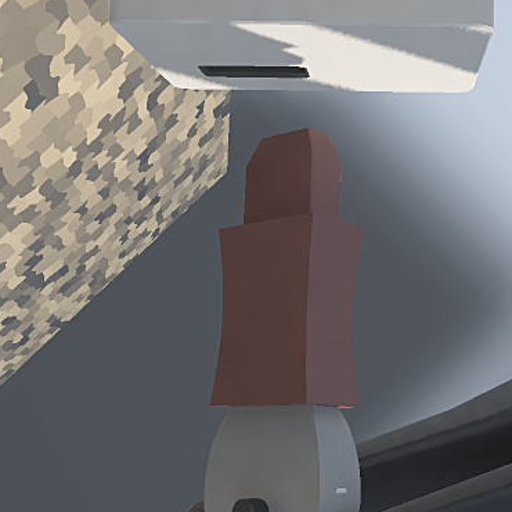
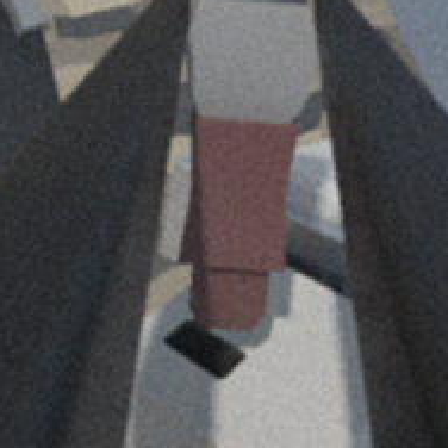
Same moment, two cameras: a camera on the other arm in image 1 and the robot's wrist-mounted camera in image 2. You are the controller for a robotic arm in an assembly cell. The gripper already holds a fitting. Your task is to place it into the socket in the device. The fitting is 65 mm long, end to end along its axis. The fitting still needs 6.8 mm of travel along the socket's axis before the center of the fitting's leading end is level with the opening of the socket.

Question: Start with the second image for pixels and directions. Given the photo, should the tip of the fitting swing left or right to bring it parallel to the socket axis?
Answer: right
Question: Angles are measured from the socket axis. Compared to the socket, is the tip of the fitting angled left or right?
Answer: Left.
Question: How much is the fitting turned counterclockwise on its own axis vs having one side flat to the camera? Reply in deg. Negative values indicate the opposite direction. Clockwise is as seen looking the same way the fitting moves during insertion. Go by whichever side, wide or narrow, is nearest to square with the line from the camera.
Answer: 1.7
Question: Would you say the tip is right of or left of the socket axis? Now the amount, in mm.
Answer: 2.8 mm right
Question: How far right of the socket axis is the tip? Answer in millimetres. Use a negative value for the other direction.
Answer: 2.8
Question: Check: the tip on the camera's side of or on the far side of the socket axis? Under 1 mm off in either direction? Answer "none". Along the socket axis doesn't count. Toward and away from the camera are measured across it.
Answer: camera's side
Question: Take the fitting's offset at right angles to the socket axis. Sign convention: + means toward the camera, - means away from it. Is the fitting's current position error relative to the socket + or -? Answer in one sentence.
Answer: The error is +.
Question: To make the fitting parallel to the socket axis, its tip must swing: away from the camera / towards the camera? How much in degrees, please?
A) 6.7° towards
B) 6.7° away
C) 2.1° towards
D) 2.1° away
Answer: B
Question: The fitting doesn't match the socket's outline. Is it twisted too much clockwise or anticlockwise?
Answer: anticlockwise
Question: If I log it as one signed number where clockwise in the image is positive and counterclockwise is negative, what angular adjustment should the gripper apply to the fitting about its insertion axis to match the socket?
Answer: 39.1°
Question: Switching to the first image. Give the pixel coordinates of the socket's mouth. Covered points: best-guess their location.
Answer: (254, 71)
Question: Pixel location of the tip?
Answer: (294, 136)
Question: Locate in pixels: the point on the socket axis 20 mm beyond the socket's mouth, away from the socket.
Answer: (251, 259)
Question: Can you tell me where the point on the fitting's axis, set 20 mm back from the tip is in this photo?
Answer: (287, 323)
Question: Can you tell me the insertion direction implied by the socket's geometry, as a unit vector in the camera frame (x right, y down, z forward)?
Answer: [0.01, -1.00, 0.03]
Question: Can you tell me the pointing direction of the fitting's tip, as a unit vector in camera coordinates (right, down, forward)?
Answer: [0.02, -0.98, 0.18]
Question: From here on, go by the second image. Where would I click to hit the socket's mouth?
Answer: (204, 348)
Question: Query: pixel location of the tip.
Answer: (225, 322)
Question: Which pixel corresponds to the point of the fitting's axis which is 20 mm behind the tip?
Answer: (239, 178)
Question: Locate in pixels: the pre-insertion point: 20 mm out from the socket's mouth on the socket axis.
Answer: (203, 219)
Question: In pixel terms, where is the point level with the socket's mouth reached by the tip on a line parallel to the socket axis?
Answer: (225, 365)
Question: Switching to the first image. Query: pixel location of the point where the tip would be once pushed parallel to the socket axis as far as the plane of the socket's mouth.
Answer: (295, 73)
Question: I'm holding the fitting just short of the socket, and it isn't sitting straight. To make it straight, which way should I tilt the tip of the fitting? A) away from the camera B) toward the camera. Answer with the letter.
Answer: B
